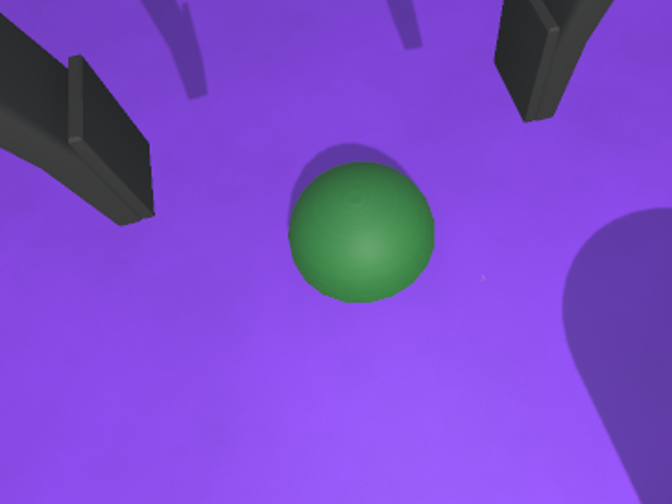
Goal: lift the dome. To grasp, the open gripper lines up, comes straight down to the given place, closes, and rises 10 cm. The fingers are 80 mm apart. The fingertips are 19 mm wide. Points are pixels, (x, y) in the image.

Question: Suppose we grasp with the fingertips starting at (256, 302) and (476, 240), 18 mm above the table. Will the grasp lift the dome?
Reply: No.
